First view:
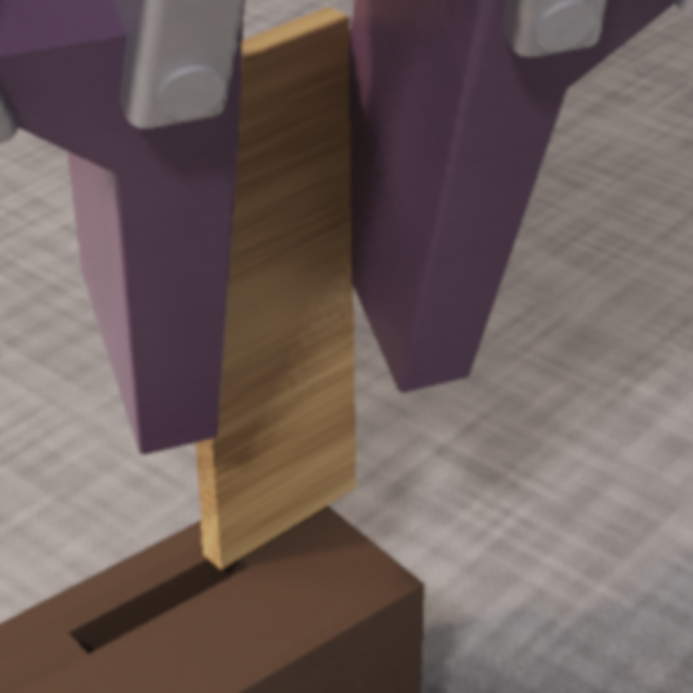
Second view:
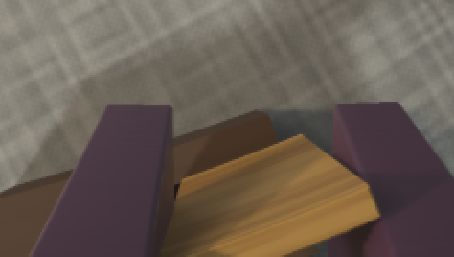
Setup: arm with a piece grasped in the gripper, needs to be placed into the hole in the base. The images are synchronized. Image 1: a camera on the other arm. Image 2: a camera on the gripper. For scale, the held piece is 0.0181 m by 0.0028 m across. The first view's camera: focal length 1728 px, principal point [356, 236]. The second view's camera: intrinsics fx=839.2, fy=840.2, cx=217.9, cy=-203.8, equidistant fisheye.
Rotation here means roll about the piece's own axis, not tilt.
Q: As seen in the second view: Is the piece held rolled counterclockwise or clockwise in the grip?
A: Counterclockwise

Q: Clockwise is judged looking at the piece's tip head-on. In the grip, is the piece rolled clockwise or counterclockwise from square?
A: Clockwise
